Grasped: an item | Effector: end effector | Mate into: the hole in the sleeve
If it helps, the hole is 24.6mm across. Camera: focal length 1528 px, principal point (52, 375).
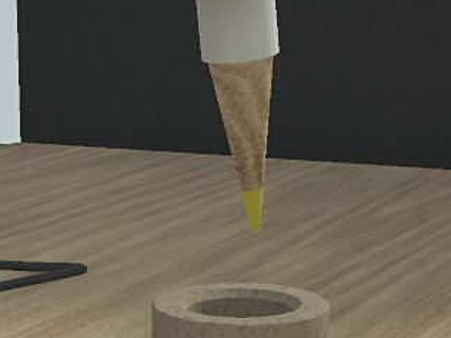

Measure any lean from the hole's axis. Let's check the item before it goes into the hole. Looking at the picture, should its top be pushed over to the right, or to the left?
Right

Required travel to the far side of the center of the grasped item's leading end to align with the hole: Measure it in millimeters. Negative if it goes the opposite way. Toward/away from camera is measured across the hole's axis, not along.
1

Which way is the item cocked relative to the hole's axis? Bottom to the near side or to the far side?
far side

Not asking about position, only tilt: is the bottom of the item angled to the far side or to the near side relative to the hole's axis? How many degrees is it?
5 degrees to the far side
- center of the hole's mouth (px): (240, 302)
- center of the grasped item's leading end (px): (255, 230)
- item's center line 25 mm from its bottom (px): (246, 121)
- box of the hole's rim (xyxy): [186, 290, 293, 315]
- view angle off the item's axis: 74 degrees
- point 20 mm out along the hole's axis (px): (241, 216)
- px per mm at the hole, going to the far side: 1.0
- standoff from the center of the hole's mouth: 17 mm
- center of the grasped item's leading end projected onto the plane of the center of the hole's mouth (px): (254, 303)
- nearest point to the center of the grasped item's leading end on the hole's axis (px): (241, 229)
